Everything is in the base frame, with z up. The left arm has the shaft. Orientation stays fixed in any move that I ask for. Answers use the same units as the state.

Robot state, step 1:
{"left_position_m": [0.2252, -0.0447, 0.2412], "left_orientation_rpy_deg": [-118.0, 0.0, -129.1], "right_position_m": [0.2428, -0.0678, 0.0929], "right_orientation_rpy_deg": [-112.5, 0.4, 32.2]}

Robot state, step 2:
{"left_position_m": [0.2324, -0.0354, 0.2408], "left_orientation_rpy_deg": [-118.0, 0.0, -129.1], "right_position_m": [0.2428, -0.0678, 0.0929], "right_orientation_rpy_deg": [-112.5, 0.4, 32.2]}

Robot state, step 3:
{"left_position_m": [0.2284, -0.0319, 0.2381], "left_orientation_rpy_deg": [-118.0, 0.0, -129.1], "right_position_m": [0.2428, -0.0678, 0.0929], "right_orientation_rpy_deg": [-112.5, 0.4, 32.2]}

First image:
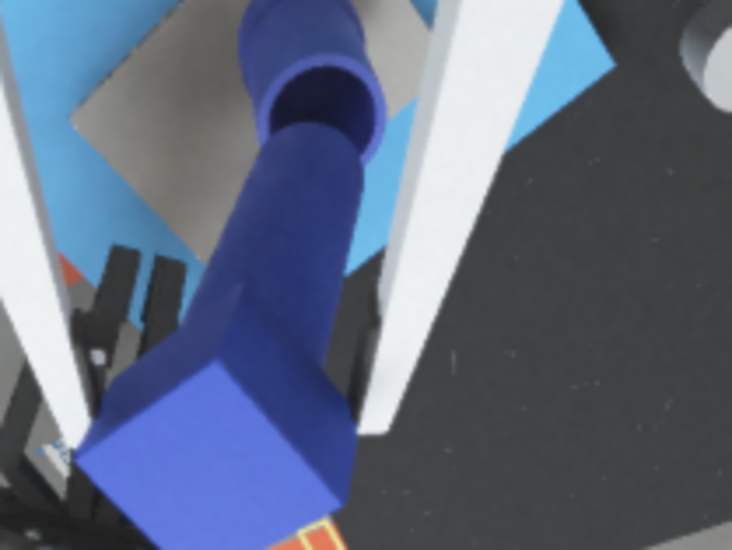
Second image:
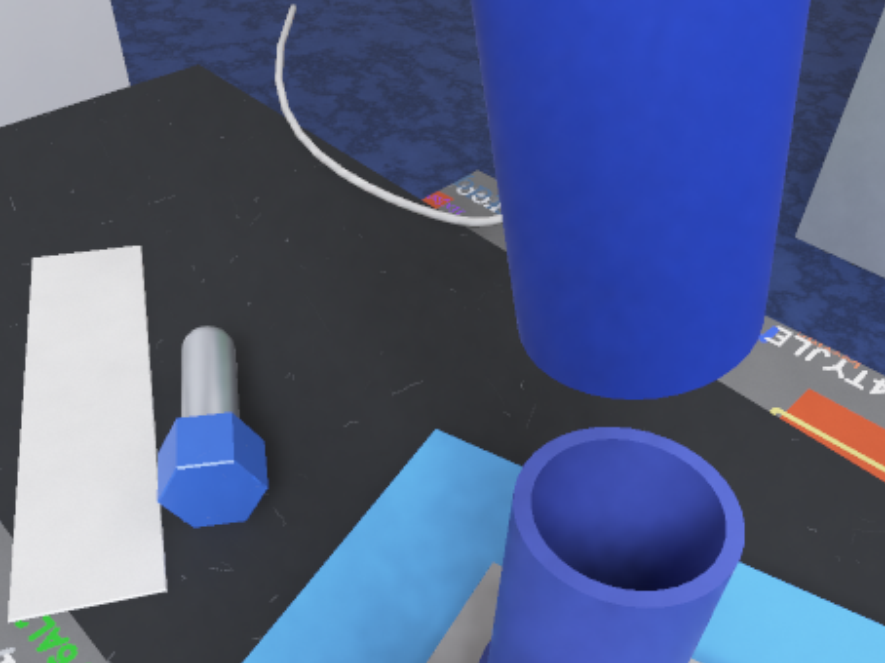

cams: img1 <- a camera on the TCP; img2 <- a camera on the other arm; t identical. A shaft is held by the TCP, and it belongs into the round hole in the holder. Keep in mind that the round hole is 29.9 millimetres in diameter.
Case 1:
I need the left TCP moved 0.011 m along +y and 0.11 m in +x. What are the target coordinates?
[0.3384, -0.0209, 0.2381]
